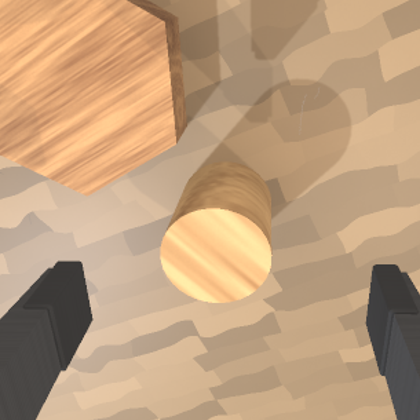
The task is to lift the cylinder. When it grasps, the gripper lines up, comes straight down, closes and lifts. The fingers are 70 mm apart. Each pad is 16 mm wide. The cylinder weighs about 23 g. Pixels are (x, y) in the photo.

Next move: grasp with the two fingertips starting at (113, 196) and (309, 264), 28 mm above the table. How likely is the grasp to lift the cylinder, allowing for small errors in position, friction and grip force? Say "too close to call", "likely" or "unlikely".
likely
